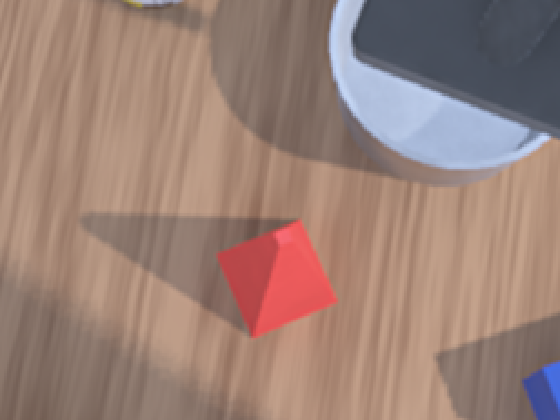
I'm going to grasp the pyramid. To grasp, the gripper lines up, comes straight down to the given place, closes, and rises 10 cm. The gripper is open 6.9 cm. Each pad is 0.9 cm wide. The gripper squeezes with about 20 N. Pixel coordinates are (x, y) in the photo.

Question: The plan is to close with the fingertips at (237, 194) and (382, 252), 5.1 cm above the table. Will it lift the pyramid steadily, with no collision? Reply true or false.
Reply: false
